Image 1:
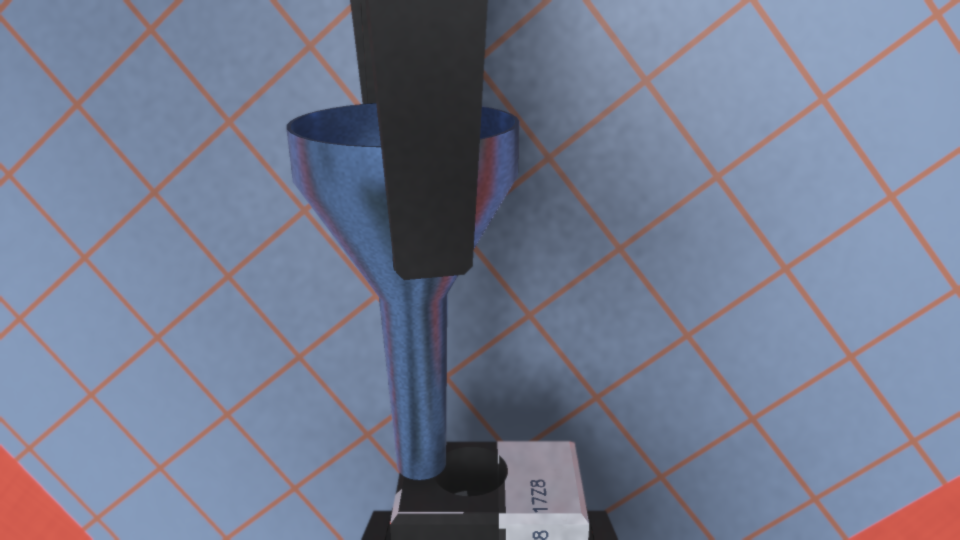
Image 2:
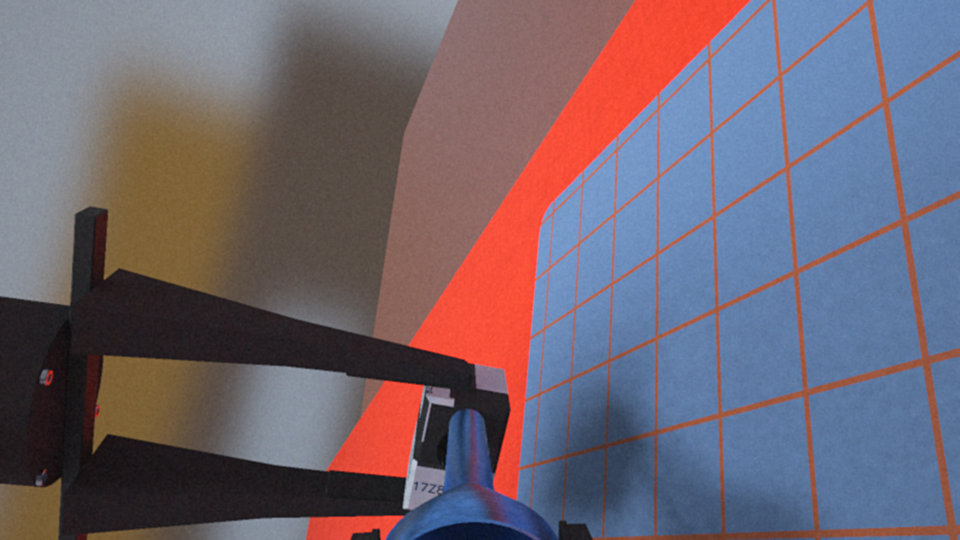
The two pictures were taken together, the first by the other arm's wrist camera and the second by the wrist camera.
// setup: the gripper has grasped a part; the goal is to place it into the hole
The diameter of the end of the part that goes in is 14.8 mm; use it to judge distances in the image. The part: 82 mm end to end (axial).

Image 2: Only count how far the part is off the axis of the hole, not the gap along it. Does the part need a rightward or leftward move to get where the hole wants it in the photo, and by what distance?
Leftward, 1.4 mm
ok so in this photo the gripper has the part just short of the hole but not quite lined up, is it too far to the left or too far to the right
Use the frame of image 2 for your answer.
too far to the right
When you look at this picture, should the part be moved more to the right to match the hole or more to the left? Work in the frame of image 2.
left
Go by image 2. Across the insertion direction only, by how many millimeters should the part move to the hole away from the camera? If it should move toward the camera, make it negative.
+11.8 mm
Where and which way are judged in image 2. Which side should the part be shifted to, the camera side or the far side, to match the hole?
The far side, 11.8 mm.
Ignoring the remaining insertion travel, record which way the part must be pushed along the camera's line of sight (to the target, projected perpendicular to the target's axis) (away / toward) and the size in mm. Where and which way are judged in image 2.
Away, 11.8 mm
